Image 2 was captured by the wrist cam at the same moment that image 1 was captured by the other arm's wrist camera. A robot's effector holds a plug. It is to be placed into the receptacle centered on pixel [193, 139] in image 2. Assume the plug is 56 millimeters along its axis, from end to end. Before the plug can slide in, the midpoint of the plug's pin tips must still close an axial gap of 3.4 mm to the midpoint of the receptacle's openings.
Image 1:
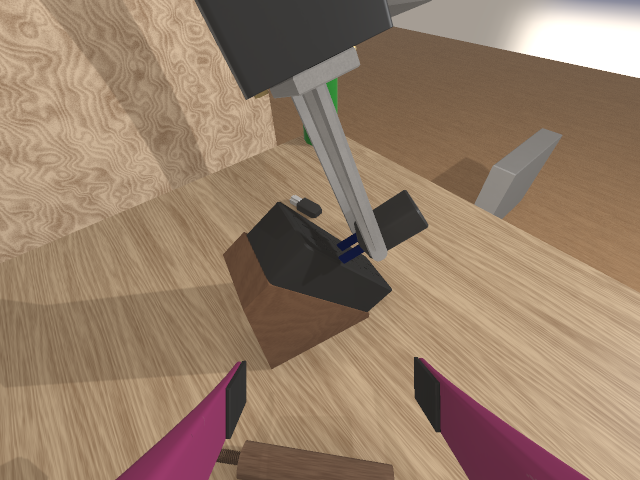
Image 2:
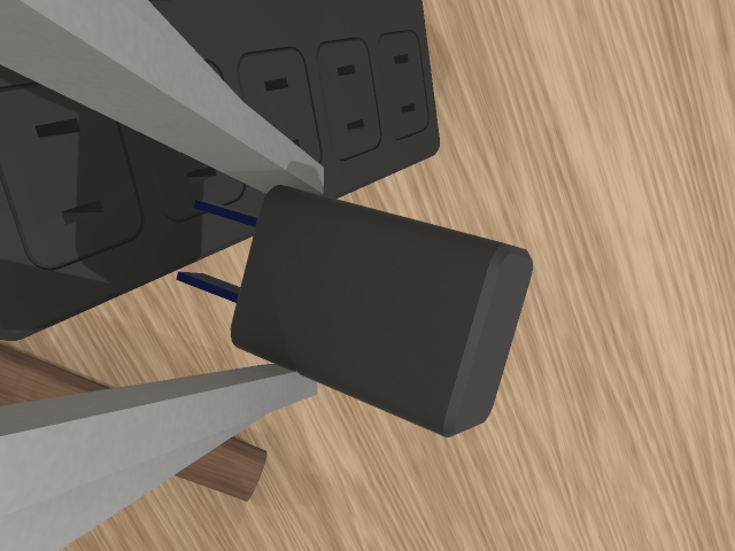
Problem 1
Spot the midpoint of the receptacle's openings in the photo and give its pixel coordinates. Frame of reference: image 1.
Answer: x=330, y=244

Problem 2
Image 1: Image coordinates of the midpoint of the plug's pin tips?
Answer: x=339, y=254

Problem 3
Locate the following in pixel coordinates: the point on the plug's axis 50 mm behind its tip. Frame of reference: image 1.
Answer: x=407, y=212

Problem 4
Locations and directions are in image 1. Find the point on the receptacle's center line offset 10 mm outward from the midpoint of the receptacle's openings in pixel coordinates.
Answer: x=340, y=234

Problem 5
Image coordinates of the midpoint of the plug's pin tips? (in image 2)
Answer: x=196, y=241

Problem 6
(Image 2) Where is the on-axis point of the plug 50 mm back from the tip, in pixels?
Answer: x=453, y=328

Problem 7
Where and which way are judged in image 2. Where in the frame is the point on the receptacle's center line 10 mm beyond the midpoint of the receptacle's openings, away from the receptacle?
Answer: x=233, y=135

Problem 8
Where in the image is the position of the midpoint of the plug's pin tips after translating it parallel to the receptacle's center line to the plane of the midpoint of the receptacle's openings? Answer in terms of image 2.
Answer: x=184, y=240

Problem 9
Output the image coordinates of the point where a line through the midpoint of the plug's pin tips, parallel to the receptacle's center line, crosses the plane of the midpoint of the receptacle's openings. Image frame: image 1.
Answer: x=336, y=257

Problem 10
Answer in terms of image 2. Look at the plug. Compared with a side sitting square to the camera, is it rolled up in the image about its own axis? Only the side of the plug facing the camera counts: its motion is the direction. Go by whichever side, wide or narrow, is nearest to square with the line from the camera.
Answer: no

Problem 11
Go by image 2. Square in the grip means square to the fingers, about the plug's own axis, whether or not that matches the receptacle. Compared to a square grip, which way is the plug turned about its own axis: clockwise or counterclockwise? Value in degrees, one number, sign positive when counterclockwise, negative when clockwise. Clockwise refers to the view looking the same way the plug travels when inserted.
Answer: 1.0

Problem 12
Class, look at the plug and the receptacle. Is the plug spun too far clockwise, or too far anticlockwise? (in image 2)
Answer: clockwise

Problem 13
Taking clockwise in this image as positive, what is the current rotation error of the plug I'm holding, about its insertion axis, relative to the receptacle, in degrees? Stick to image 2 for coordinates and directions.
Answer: +23.9°

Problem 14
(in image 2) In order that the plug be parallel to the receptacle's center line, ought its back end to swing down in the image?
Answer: no

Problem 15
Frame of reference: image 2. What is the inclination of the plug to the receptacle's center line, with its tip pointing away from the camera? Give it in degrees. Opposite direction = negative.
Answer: -3.0

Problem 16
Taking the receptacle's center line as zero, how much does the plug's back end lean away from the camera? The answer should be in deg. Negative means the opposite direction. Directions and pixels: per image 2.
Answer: 3.0

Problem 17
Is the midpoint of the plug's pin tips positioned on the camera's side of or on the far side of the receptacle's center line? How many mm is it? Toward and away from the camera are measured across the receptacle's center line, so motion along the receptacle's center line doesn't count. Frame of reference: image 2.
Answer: camera's side, 4.0 mm

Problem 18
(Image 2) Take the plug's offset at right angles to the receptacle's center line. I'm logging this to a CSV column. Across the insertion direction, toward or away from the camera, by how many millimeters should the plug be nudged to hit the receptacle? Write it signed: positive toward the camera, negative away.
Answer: -4.0

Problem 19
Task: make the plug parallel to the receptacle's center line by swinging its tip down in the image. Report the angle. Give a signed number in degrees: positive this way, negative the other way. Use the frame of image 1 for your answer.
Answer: 11.4
